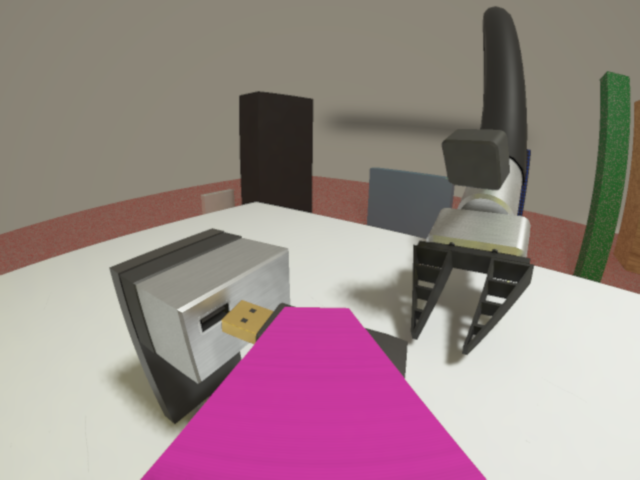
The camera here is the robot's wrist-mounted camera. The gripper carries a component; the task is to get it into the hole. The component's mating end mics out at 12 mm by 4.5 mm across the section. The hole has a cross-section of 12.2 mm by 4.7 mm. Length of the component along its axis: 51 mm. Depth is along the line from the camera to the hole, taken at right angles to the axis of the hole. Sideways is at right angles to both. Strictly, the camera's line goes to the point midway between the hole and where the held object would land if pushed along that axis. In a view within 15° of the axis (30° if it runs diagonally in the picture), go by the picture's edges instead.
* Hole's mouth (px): (215, 317)
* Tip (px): (231, 314)
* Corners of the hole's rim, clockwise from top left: (199, 319), (228, 301), (230, 314), (202, 333)
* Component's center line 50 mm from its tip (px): (397, 368)
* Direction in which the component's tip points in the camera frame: [-0.95, -0.25, 0.20]
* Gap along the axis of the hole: 4.1 mm
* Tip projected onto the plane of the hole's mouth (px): (222, 310)
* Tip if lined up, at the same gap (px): (225, 321)

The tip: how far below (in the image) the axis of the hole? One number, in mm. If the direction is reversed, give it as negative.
-2.7

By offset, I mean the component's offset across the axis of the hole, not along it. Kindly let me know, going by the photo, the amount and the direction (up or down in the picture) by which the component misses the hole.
Up, 2.7 mm

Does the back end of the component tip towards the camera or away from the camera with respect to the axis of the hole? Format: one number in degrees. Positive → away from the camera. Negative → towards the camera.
15

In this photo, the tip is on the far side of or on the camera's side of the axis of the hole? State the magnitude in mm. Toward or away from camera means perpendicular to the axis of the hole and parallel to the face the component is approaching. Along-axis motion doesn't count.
Far side, 1.6 mm

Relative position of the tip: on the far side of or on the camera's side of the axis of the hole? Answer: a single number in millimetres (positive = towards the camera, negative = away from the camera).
-1.6

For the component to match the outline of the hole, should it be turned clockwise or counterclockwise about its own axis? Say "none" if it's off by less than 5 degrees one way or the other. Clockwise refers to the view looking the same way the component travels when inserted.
none
